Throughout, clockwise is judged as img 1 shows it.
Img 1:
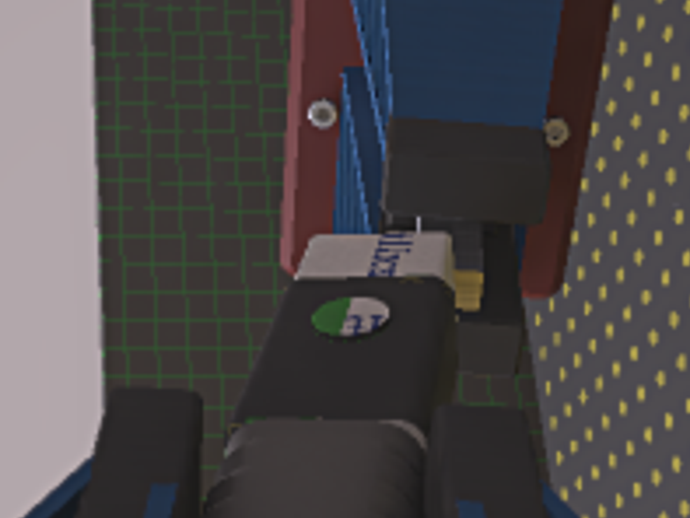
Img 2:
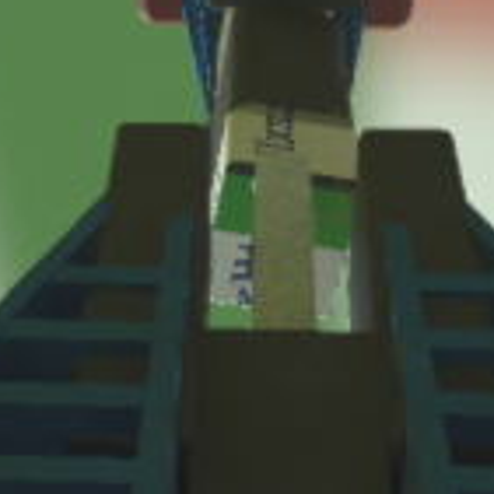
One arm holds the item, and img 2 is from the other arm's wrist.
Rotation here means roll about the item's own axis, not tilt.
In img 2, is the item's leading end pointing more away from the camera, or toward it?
Toward
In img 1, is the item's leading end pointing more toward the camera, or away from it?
Away
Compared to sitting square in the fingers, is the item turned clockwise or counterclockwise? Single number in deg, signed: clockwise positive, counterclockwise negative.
-10
